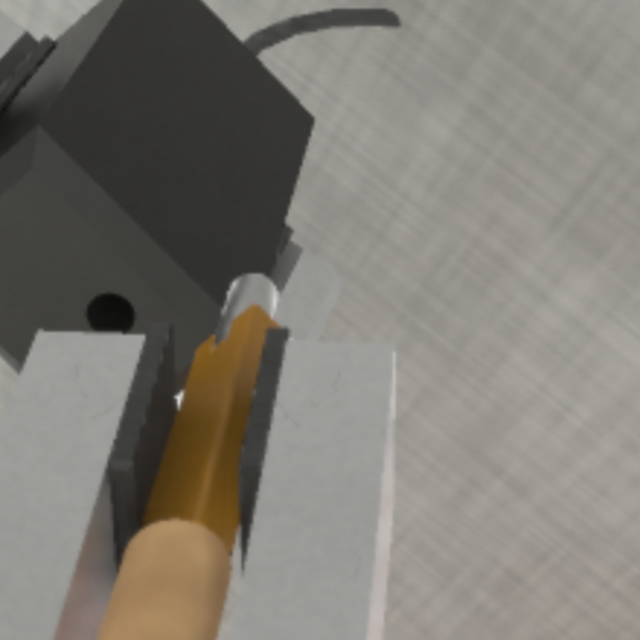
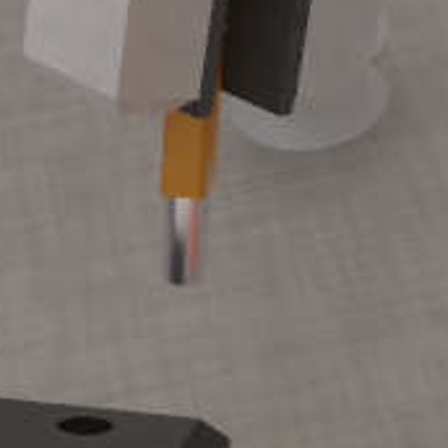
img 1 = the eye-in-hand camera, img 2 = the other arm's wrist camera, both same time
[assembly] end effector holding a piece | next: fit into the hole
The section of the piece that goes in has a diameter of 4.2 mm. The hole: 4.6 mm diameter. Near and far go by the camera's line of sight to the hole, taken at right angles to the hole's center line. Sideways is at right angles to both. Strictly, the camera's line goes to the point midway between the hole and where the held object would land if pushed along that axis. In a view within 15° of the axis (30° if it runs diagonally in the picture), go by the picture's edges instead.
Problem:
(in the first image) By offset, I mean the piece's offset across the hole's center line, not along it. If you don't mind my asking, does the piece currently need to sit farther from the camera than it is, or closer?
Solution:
farther

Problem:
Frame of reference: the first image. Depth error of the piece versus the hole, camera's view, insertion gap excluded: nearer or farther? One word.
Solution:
nearer

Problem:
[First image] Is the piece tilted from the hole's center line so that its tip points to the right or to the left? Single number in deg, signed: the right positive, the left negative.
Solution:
-1
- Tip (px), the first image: [254, 290]
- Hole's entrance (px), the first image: [110, 315]
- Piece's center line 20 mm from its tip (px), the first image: [217, 425]
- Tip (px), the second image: [182, 281]
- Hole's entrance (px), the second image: [85, 425]
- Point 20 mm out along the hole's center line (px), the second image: [94, 184]
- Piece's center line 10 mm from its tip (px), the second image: [188, 172]
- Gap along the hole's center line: 9 mm
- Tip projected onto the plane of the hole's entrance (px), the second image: [178, 375]
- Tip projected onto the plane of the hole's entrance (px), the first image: [269, 243]
